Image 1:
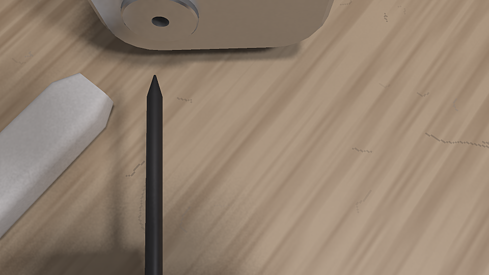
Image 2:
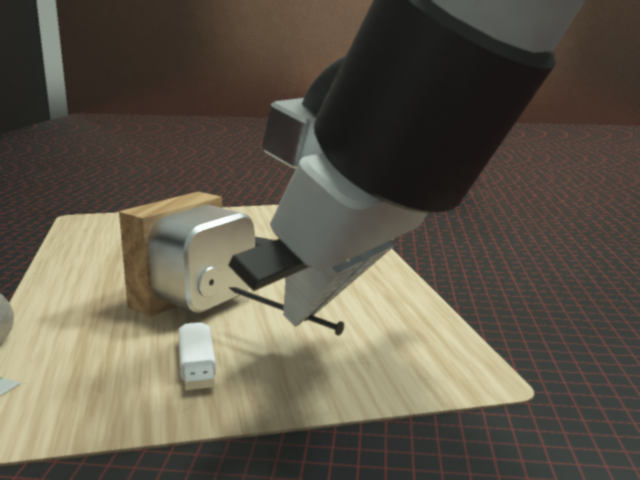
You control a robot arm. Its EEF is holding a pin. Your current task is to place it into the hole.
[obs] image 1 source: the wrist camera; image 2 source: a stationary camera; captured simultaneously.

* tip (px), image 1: (154, 75)
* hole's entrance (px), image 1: (160, 21)
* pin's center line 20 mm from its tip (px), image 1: (154, 174)
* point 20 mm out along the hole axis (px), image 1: (156, 109)
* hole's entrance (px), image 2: (211, 282)
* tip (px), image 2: (228, 287)
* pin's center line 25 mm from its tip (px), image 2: (266, 301)
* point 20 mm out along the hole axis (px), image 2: (239, 291)
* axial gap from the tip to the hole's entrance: 12.9 mm
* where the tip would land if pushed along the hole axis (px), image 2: (210, 281)
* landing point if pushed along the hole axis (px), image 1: (157, 20)
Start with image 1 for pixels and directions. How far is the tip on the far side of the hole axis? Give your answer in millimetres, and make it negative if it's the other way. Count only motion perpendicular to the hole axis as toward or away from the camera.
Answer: -0.4
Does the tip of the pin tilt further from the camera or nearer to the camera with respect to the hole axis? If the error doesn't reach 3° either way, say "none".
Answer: none
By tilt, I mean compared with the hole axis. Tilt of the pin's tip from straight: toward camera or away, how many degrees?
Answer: Toward, 2°
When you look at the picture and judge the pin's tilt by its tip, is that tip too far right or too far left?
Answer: The tip is too far left.
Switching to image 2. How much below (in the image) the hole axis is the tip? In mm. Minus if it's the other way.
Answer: -0.2
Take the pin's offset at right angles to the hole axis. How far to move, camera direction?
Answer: 0.7 mm away from the camera.
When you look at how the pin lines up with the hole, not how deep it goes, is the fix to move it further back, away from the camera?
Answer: Yes
